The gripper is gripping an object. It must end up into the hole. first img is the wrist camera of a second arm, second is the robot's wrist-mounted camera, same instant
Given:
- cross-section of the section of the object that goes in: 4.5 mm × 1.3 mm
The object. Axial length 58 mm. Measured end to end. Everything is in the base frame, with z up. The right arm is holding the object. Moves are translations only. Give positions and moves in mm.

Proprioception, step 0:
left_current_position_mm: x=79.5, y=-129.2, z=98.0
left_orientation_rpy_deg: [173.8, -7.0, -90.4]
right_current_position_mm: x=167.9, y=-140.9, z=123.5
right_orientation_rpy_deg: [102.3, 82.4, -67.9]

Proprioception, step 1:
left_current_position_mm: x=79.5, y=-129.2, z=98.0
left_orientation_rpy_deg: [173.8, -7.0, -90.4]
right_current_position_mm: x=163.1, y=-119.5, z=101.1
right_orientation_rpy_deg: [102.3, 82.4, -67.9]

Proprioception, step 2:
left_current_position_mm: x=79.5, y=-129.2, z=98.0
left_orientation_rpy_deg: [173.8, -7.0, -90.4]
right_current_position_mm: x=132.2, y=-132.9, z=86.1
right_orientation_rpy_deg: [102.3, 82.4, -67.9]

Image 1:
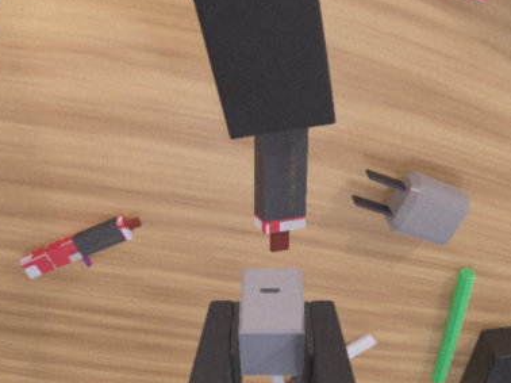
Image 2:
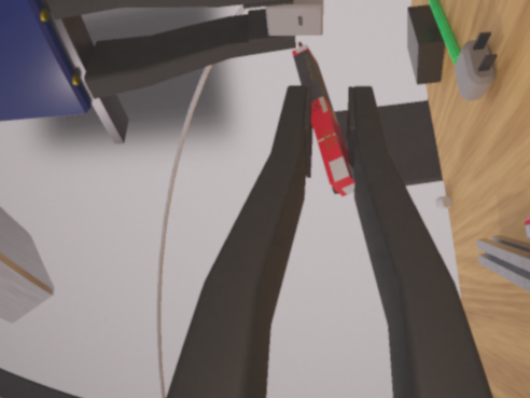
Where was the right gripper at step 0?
x=167.9, y=-140.9, z=123.5
